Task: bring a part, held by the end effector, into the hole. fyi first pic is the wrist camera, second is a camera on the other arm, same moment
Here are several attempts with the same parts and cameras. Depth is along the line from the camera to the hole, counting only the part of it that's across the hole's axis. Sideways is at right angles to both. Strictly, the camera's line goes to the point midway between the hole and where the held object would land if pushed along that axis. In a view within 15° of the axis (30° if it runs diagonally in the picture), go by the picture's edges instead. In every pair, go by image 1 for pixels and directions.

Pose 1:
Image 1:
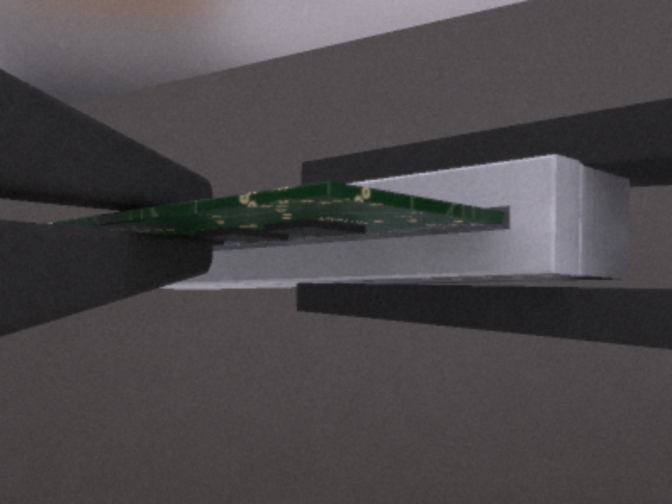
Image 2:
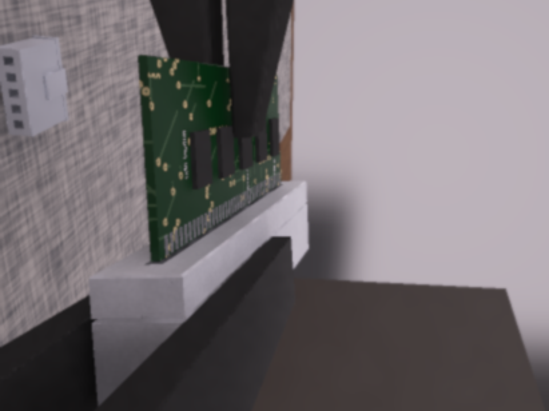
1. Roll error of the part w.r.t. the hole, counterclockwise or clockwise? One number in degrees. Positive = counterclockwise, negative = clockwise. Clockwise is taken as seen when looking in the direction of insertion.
0
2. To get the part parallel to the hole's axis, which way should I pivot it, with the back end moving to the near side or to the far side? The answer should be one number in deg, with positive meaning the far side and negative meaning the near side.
0
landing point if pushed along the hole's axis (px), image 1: (275, 237)
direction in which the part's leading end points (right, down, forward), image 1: [0.73, 0.00, 0.68]

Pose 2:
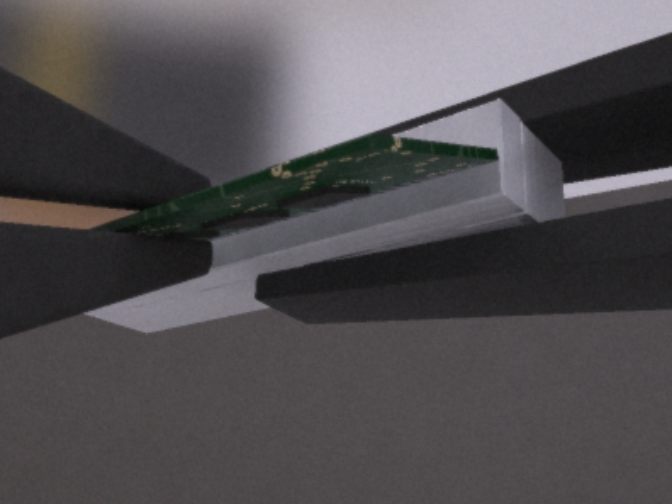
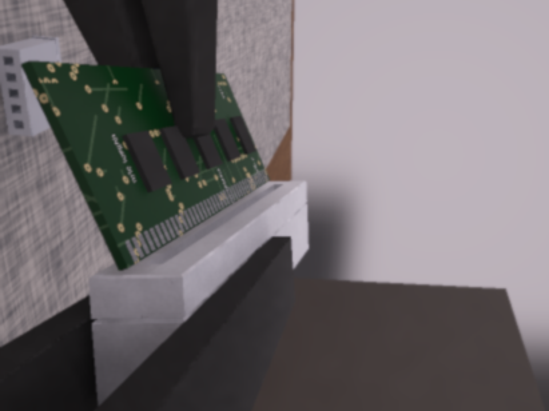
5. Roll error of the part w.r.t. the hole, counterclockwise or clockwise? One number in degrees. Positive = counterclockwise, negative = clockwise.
0
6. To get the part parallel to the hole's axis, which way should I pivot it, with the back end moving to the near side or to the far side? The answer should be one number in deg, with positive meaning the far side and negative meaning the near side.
12
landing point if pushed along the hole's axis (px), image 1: (267, 225)
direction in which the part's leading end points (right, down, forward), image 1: [0.63, -0.12, 0.77]

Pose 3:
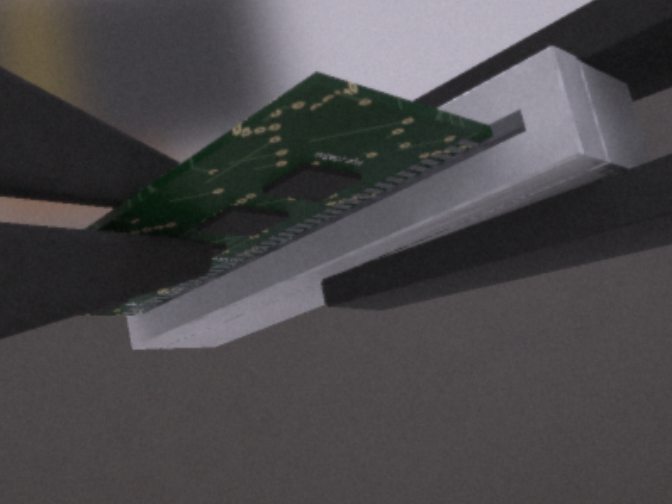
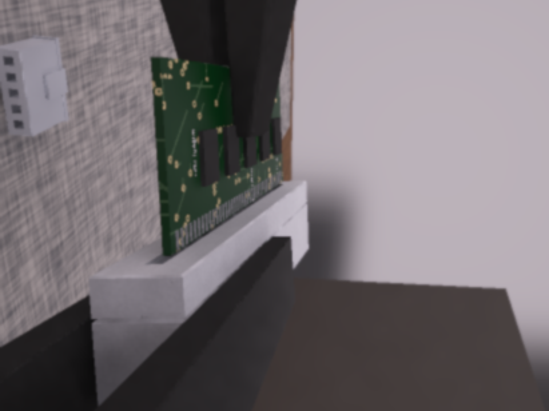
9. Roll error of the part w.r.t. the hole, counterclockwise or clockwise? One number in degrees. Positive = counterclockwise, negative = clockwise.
0
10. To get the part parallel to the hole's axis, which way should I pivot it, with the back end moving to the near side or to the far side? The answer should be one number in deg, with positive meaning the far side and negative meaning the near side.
0
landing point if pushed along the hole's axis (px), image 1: (275, 240)
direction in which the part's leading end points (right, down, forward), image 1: [0.73, 0.00, 0.68]
